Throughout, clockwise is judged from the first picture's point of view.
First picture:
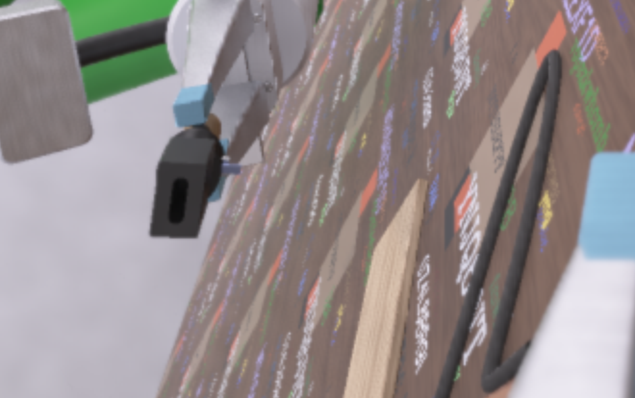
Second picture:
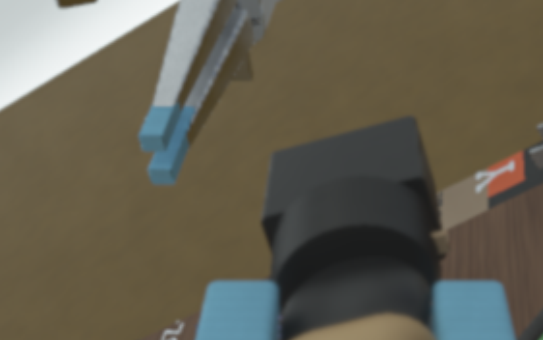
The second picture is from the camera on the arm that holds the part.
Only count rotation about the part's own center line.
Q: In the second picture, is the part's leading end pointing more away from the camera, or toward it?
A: away
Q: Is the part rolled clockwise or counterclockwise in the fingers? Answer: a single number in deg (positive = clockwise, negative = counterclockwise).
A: 16.0
